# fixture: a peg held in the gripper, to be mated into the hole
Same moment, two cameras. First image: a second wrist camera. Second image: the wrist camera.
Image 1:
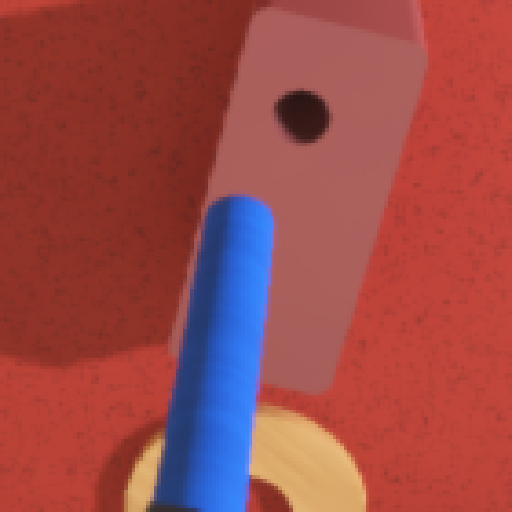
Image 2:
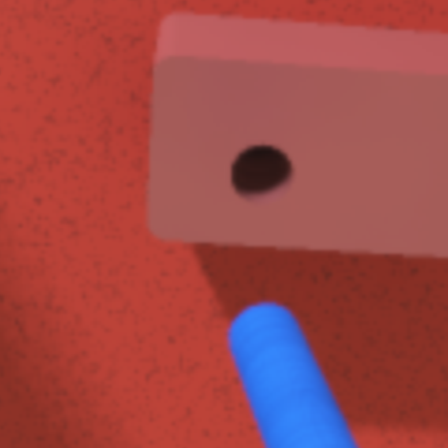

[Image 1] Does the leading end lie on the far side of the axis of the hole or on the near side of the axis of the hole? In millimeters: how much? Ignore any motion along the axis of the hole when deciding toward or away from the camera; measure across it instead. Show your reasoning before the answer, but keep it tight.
Image 1: leading end at [239, 221], hole at [301, 117]
Image 2: leading end at [263, 335], hole at [262, 174]
Let g be the gap along the axis, d the offset away from image 1's camera, and s the offset to the right in image 1
s ≈ -7.9 mm
In image 1 it looks 15.8 mm out along the axis: 0.41 g + 0.91 d + 0.04 s = 15.8
In image 2 it looks -2.6 mm across the axis (right is positive): 1.0 d + 0.07 s = -2.6
Solving: g = 43.9 mm, d = -2.0 mm
Answer: near side, 2.0 mm
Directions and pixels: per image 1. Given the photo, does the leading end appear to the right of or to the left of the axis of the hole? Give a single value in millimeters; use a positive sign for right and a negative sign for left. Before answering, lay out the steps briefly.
Leading end at [239, 221], hole at [301, 117]
Gap along the axis ≈ 43.8 mm
Pushed straight in, it lands at [259, 101]
Its miss has a component of 43.8 px left
Scale that way ≈ 5.53 px/mm
Offset = 43.8 / 5.53 = 7.9 mm
Answer: -7.9
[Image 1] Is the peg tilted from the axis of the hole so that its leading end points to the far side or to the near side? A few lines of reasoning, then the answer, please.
Leading end at [239, 221]
30 mm back along its center line: [217, 370]
If it were straight, that would be at [219, 341]
The difference has a component of 29.7 px to the far side
At about 6.96 px/mm, that's 29.7 / 6.96 = 4.3 mm
Its tail end leans asin(4.3 / 30) = 8° that way, so its leading end points to the near side
Answer: near side
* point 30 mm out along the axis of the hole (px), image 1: [294, 196]
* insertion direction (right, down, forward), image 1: [0.05, -0.29, 0.96]
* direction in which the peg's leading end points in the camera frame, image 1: [0.06, -0.42, 0.90]
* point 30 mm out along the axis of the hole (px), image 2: [270, 244]
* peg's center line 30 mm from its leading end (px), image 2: [309, 444]
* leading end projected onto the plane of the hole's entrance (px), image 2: [252, 218]
